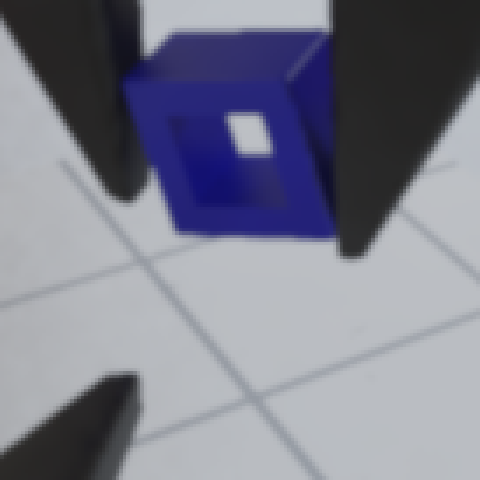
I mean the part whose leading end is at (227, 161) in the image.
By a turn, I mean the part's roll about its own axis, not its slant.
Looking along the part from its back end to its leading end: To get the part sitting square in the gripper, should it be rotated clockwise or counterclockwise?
counterclockwise
